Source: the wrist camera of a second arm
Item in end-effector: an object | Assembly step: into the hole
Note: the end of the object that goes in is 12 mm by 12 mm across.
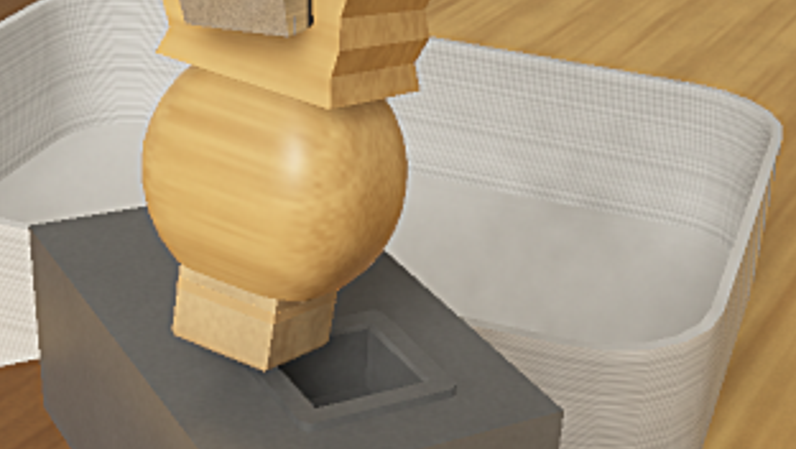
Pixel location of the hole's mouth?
(344, 363)

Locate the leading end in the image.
(251, 340)

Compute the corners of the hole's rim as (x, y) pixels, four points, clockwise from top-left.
(264, 347), (368, 324), (424, 379), (316, 405)

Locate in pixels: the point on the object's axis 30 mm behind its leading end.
(292, 62)

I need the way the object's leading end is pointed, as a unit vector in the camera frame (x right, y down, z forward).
[-0.19, 0.90, 0.40]

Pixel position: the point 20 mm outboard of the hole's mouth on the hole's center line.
(350, 195)

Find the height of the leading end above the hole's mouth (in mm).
3 mm

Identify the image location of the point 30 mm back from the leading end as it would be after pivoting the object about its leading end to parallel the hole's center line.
(251, 71)

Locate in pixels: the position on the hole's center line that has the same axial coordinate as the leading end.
(344, 340)

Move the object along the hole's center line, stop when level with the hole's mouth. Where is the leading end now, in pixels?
(251, 363)

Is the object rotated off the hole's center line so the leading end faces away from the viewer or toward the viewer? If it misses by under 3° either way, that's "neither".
toward

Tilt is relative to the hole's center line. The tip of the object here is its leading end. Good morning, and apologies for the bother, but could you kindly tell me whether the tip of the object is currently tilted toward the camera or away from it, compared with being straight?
Toward

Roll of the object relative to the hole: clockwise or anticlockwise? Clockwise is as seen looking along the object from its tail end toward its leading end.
anticlockwise

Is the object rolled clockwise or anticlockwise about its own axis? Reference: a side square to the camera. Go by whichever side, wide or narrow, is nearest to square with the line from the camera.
clockwise

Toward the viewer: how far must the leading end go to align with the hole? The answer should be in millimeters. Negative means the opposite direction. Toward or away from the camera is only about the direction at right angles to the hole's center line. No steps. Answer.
-1

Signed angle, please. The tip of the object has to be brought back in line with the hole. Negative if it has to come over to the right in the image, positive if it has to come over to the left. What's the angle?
-7.5°

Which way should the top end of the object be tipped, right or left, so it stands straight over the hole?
It should be tipped left.
